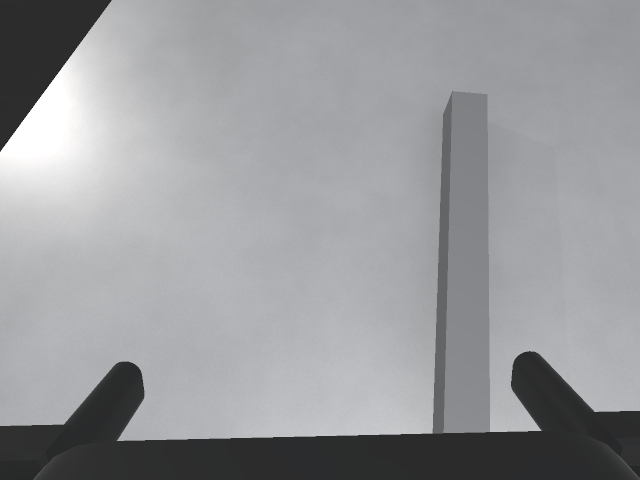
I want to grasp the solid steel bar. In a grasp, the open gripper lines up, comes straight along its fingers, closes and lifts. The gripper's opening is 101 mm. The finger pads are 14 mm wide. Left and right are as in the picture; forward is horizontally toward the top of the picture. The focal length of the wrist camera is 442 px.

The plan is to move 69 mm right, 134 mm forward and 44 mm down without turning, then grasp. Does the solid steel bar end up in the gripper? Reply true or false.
false

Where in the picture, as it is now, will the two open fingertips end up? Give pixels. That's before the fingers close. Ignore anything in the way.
[365, 88] and [579, 82]

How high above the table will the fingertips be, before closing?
20 mm

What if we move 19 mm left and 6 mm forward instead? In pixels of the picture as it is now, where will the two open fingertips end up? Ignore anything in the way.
[83, 357] and [439, 348]

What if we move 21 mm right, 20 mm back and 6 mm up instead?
[209, 460] and [614, 451]

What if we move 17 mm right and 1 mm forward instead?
[206, 375] and [569, 366]

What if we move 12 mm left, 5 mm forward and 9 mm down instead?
[119, 365] and [455, 357]

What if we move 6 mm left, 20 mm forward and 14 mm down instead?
[152, 316] and [463, 308]

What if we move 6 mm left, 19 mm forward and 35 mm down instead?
[172, 331] and [448, 324]
